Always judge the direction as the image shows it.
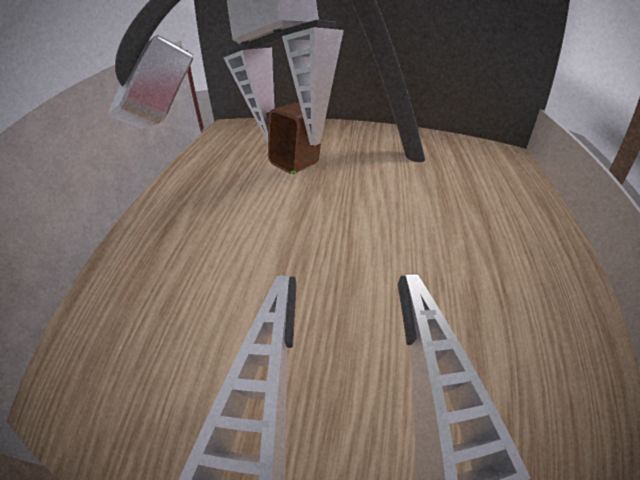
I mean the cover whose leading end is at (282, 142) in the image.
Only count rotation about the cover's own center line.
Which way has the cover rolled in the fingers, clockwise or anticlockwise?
clockwise
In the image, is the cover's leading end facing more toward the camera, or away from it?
toward
